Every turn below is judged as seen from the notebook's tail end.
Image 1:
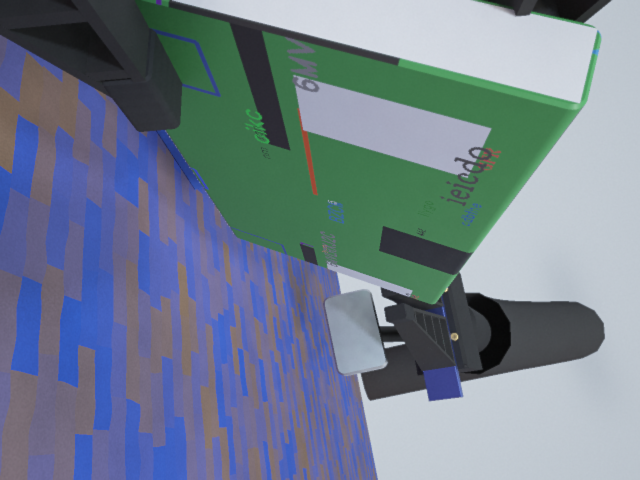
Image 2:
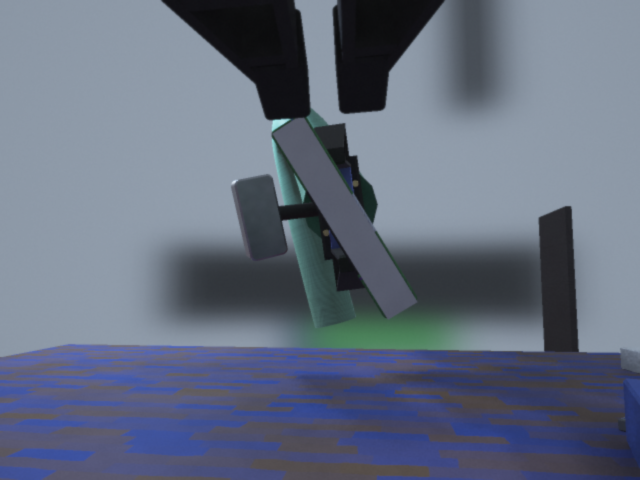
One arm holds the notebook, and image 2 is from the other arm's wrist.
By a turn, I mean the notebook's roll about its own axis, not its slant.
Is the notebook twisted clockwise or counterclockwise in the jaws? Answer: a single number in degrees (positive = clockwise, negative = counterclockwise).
24

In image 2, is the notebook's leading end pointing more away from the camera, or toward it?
toward
